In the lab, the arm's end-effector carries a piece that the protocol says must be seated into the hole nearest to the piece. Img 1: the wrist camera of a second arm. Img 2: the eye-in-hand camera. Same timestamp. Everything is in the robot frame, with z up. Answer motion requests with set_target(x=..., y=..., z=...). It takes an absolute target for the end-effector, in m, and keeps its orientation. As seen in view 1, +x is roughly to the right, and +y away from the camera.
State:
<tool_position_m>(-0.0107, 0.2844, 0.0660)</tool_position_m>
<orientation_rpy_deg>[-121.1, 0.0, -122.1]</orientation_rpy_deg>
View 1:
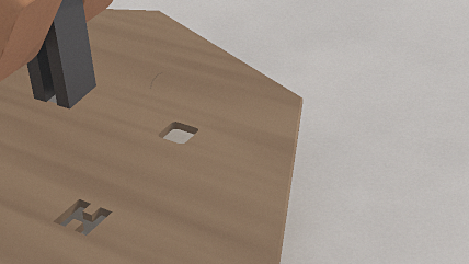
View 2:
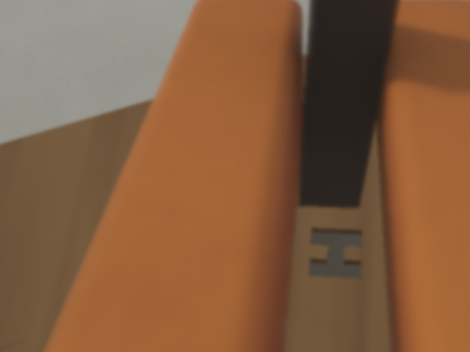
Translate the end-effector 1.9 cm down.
set_target(x=-0.0107, y=0.2844, z=0.0470)

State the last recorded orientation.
[-121.1, 0.0, -122.1]
